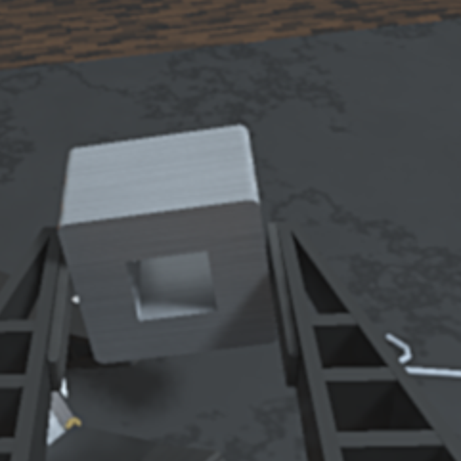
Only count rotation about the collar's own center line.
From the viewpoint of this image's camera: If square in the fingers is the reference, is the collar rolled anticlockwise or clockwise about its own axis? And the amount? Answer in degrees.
8.0 degrees anticlockwise

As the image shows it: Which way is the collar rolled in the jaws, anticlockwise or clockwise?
Anticlockwise

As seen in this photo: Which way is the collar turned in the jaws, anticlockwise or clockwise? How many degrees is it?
8.0 degrees anticlockwise

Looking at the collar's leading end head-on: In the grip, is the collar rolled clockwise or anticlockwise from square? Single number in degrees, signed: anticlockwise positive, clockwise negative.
-8.0
